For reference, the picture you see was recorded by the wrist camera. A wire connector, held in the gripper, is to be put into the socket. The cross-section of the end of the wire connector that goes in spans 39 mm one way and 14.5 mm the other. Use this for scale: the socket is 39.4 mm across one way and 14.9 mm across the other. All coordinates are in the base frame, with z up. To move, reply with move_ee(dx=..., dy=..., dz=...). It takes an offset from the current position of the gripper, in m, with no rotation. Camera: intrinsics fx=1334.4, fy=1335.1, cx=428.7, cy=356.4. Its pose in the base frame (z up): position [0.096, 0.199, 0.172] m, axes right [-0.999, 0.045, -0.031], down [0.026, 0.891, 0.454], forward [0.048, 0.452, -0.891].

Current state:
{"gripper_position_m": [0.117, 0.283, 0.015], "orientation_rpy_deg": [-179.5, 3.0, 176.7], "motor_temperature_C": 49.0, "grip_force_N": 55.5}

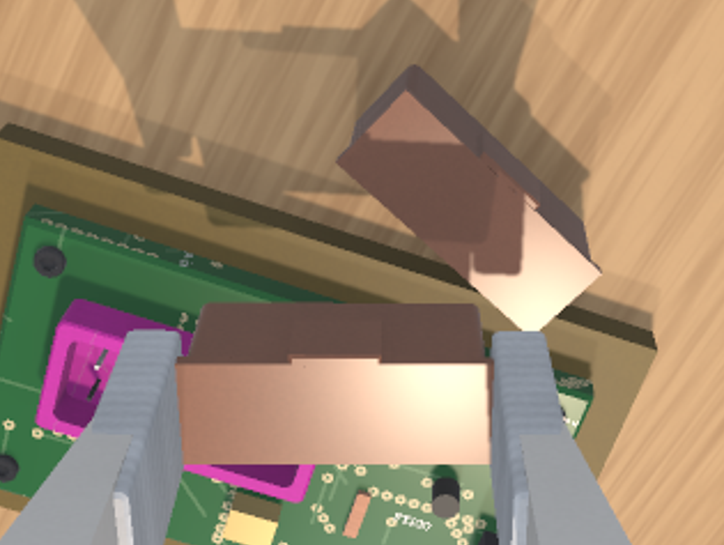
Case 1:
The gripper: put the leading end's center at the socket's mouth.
move_ee(dx=0.027, dy=0.017, dz=-0.012)

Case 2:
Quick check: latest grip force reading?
55.5 N

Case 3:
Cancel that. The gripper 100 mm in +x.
move_ee(dx=0.100, dy=0.000, dz=0.000)
